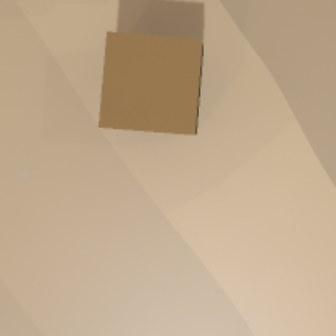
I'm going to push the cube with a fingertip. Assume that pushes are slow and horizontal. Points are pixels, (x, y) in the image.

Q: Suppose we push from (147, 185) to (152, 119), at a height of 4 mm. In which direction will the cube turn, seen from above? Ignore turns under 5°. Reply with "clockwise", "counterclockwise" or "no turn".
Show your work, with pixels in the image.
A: In the image, it goes mostly up.
The center of mass is at (155, 86).
The push's line passes through the center of mass.
Pushing up, through the center of mass, slides it with almost no turn.
Answer: no turn
